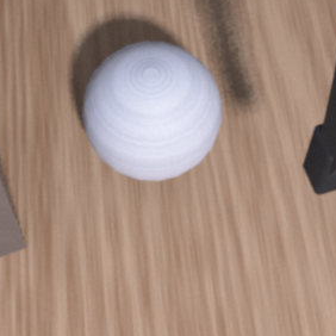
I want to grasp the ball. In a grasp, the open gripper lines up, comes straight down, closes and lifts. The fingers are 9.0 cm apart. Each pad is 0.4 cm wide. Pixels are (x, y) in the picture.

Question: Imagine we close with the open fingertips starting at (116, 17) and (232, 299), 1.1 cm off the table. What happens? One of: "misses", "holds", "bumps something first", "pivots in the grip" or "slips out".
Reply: holds
